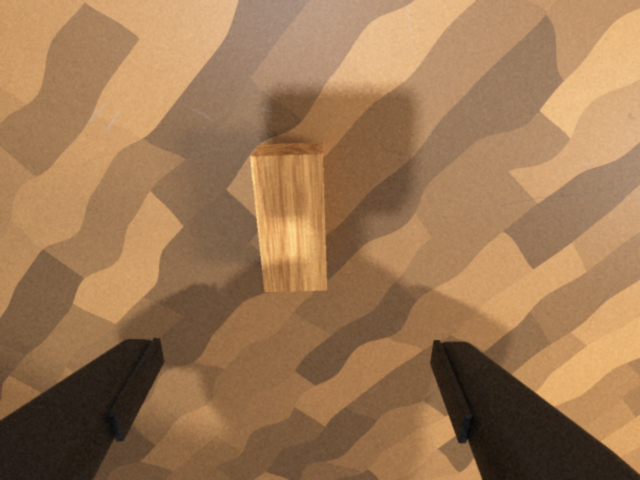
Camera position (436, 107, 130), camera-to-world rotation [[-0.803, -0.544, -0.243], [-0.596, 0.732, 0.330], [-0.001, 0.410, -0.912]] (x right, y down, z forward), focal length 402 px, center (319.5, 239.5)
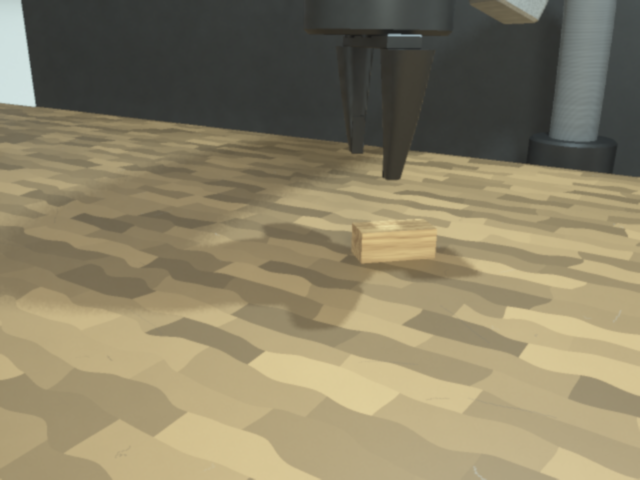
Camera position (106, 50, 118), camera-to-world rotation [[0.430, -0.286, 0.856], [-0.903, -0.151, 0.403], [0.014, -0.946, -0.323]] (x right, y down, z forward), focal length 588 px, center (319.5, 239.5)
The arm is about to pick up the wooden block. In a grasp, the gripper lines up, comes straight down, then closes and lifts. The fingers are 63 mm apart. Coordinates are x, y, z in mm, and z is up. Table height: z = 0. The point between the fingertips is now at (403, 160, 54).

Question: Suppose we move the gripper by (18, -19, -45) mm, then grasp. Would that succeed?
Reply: Yes

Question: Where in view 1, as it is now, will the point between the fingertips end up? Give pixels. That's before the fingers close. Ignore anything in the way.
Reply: (293, 190)
